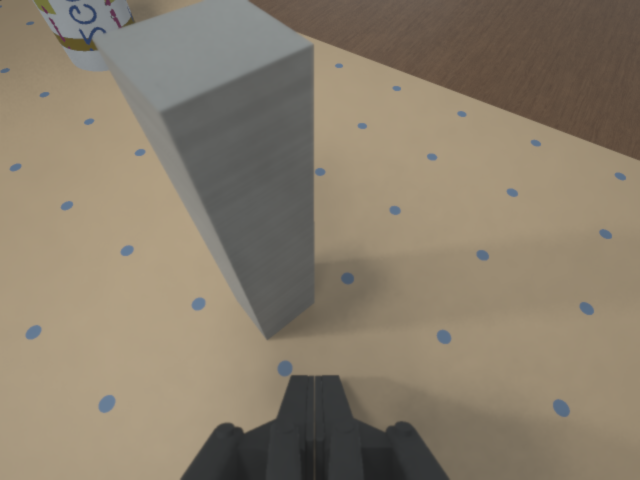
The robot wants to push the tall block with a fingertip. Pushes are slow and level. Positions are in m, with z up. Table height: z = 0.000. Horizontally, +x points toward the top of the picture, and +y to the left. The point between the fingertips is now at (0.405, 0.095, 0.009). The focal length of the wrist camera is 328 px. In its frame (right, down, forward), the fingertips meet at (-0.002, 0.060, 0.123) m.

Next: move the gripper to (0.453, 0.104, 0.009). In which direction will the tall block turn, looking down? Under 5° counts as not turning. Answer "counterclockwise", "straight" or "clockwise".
counterclockwise

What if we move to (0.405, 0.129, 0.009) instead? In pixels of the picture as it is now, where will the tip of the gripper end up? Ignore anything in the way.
(225, 398)

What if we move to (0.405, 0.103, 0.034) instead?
(290, 389)
